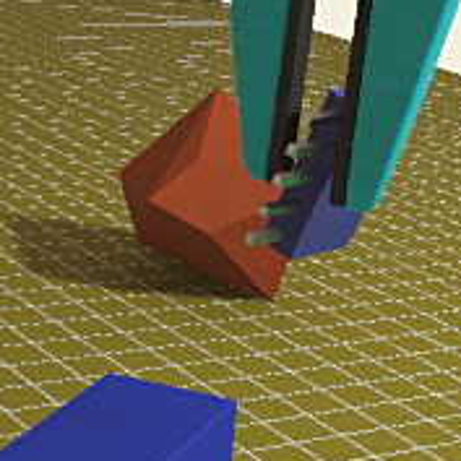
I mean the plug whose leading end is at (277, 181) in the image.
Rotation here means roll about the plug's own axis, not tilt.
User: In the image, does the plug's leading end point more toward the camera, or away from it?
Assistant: Toward
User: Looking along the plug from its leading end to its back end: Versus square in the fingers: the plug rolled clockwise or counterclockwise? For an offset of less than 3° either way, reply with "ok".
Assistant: Clockwise
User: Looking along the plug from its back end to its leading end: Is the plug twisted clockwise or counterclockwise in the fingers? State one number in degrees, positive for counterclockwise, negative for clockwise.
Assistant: 15
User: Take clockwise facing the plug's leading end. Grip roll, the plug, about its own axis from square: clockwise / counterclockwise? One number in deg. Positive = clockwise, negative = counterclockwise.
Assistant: 15
